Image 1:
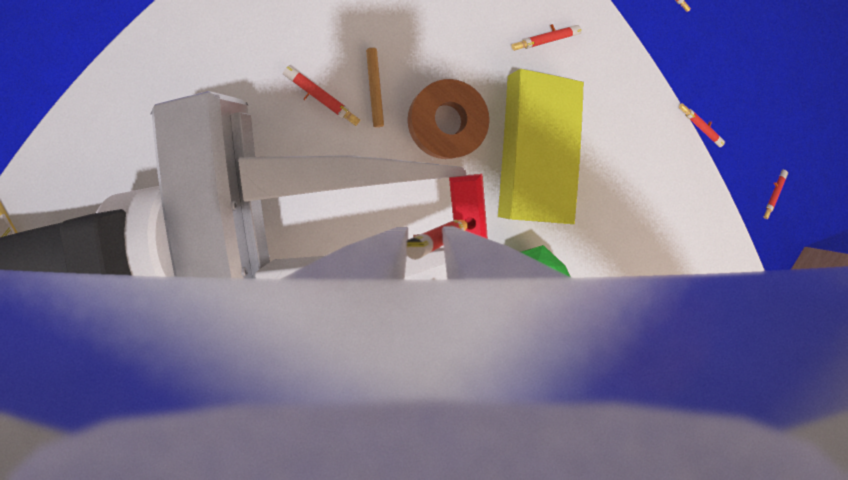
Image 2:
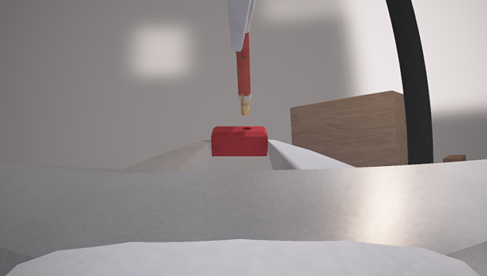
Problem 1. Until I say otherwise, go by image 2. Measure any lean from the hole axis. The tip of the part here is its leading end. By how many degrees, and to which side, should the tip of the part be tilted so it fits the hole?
2° to the left
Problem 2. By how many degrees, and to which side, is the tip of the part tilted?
2° to the right
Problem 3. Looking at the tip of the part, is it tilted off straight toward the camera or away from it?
Away
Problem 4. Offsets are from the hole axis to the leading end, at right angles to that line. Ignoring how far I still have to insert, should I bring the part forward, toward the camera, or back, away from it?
I should bring it back.
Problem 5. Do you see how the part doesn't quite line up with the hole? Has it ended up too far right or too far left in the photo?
It's ended up too far left.
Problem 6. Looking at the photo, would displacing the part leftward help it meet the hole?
No
